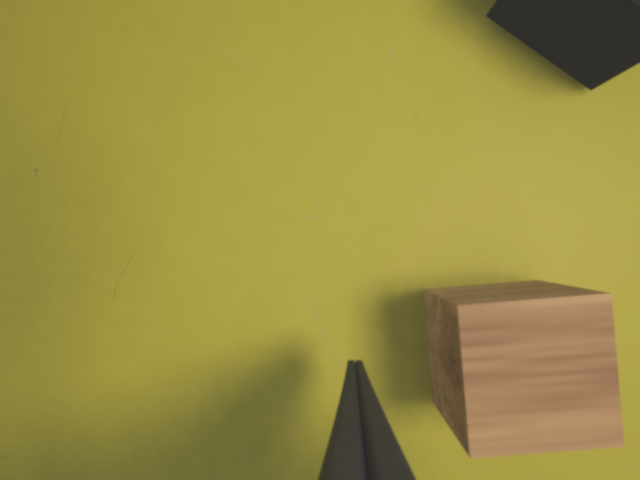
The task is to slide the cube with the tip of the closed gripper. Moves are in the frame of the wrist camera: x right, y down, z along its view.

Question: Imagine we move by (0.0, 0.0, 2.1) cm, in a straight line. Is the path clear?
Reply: Yes

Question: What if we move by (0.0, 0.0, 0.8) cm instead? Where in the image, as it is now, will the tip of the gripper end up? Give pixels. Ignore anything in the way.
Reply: (352, 370)

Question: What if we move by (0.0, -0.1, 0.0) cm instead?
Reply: (353, 372)

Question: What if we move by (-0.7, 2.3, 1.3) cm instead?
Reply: (331, 429)
